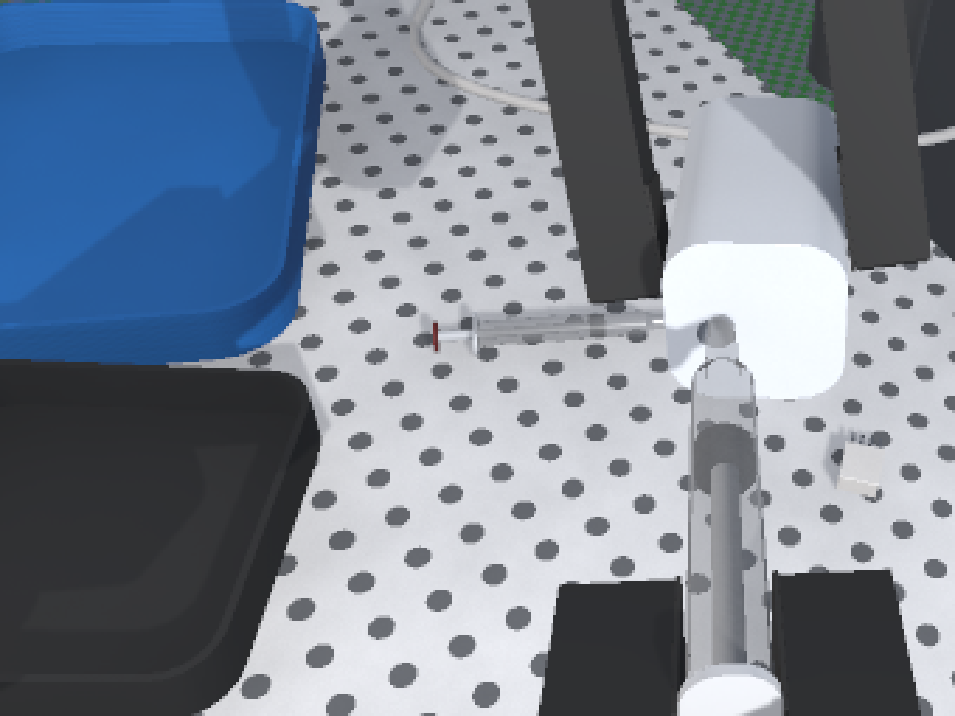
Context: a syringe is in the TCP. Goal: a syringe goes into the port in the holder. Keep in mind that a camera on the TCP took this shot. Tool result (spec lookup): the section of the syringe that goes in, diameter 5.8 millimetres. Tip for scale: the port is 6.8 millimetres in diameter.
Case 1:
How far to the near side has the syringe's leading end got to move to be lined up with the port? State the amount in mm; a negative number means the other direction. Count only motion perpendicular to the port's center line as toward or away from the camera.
-2.3
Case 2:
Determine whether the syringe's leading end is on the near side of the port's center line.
Yes
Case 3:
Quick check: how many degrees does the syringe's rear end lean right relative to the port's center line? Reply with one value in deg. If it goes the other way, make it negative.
4
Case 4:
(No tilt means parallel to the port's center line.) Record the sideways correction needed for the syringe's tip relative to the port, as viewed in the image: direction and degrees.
Right, 4°
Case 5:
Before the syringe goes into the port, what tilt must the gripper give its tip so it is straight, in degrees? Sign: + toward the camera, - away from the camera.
+9°
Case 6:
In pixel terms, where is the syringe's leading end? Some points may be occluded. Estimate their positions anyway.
[721, 326]
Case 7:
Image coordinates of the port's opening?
[716, 333]
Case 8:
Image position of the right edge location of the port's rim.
[735, 335]
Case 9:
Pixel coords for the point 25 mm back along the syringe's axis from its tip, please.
[723, 410]
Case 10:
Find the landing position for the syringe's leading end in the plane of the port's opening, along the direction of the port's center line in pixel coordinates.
[721, 324]
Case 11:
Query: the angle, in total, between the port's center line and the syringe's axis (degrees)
9
